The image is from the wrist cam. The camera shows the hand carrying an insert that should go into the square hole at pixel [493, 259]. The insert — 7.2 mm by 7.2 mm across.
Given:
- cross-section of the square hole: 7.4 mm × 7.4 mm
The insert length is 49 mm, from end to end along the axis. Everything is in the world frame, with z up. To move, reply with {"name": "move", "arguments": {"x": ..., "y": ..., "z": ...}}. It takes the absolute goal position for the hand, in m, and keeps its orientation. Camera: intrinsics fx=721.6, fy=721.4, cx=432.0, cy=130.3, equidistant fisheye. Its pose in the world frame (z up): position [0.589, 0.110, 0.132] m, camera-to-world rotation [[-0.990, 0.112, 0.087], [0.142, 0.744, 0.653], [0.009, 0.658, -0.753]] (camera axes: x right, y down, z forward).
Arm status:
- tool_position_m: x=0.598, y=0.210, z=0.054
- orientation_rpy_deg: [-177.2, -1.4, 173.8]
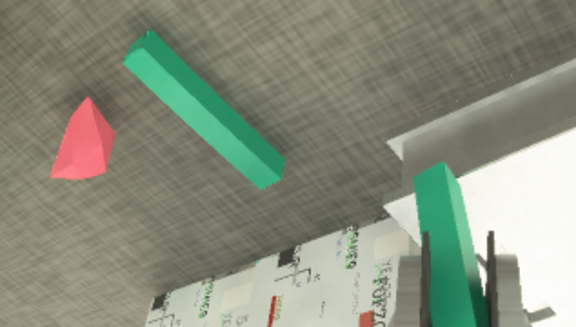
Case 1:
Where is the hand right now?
x=0.598, y=0.210, z=0.054
